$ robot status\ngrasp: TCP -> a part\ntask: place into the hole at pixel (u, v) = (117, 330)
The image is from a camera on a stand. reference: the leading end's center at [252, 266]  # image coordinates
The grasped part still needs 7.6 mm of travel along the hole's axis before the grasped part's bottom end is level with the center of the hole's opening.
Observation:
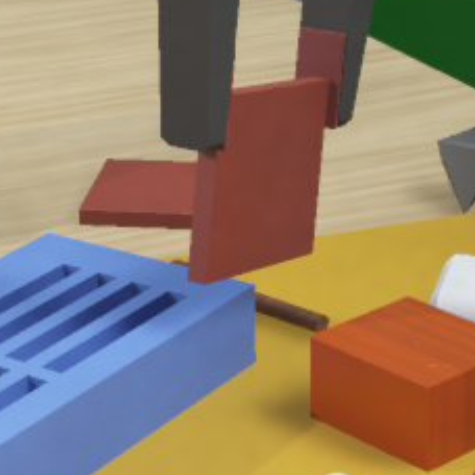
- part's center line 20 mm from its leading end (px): [260, 178]
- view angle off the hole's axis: 65°
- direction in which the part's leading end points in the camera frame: [-0.08, 0.98, 0.16]
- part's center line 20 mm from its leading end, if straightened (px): [251, 182]
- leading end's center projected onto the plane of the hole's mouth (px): [252, 298]

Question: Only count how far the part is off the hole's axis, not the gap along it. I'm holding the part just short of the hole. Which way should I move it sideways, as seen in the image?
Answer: Left.

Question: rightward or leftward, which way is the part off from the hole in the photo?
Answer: rightward

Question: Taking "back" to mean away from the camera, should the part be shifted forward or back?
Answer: forward

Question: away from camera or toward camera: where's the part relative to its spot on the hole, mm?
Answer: away from camera, 16 mm

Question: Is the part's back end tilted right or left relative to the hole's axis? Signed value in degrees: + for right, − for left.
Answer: 6

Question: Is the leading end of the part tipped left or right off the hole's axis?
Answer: left

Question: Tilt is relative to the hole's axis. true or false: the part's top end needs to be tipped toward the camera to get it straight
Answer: true

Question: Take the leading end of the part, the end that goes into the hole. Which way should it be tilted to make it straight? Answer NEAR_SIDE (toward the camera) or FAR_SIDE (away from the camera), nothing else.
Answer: FAR_SIDE
